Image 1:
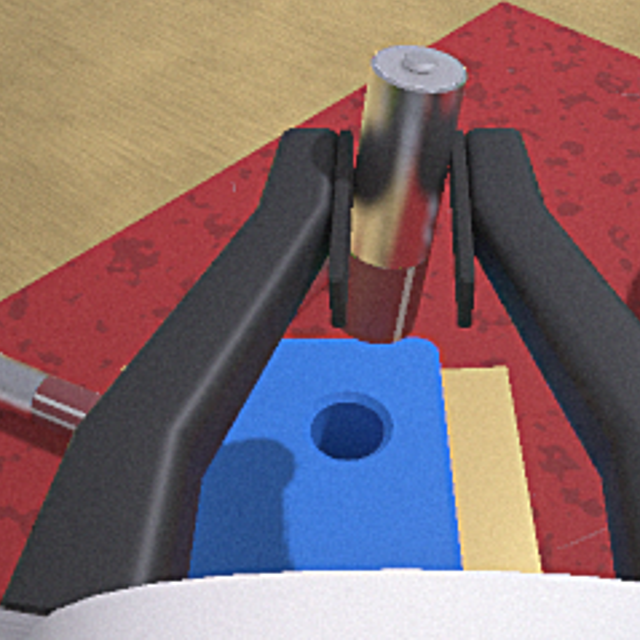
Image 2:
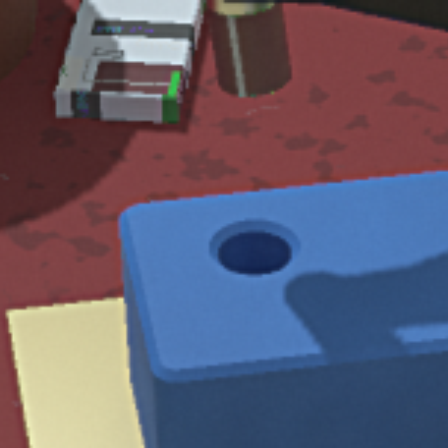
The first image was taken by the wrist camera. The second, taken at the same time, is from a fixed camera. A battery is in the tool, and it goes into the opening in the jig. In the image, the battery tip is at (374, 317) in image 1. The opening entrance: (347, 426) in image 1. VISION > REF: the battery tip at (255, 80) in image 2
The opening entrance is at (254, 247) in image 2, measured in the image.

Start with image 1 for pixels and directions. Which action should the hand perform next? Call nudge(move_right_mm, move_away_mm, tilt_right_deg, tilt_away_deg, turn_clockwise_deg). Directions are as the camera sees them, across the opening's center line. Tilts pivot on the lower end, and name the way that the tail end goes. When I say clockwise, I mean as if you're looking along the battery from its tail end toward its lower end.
nudge(-4.9, 1.6, -7, -6, 0)

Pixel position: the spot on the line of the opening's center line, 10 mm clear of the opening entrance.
(347, 396)

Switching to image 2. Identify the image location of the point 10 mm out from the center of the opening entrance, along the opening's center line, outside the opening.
(253, 205)

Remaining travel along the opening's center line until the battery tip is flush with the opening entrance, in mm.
35 mm

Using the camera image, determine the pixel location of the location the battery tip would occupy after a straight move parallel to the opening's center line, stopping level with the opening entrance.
(259, 231)

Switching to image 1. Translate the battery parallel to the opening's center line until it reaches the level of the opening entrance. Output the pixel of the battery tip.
(372, 432)

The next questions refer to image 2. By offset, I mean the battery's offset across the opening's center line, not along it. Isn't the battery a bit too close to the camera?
No

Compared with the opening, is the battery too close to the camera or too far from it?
Too far
